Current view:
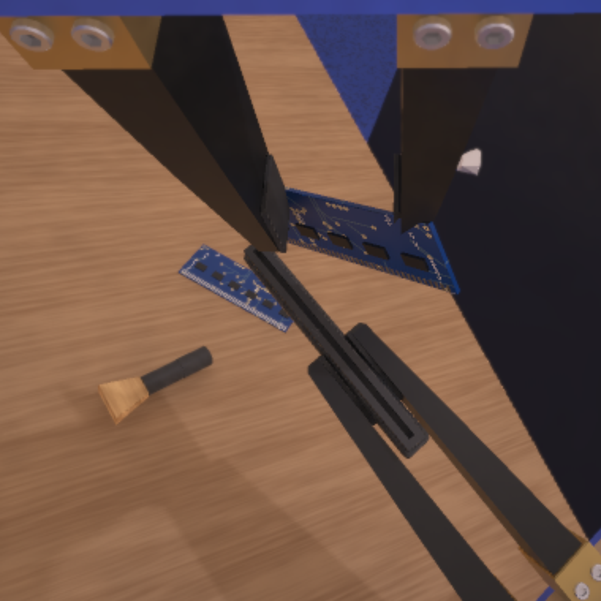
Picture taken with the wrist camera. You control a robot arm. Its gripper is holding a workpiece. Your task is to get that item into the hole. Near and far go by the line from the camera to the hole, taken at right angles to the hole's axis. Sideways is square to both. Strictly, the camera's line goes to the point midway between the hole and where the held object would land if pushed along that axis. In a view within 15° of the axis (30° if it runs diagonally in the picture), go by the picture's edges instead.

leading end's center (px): (343,258)
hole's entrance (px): (328,337)
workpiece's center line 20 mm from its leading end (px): (320,218)
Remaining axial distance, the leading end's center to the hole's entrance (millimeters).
Hard to tell from nearly end-on: about 8 to 31 mm. A look from the side would settle it.
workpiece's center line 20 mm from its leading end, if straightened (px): (337,236)
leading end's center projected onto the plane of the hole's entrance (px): (348,280)
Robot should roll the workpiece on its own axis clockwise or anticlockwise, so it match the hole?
clockwise
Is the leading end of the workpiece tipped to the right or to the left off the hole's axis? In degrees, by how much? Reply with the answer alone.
9° right
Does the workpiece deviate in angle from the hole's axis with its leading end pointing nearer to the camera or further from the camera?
nearer
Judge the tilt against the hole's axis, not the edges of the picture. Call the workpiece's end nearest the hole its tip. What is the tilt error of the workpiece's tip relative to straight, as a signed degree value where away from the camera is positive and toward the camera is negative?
-25°
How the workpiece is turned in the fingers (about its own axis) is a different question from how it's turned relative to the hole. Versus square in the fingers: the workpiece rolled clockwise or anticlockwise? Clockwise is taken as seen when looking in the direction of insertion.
clockwise
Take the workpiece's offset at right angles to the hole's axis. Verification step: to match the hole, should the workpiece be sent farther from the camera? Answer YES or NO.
NO
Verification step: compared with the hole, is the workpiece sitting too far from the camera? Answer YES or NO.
YES
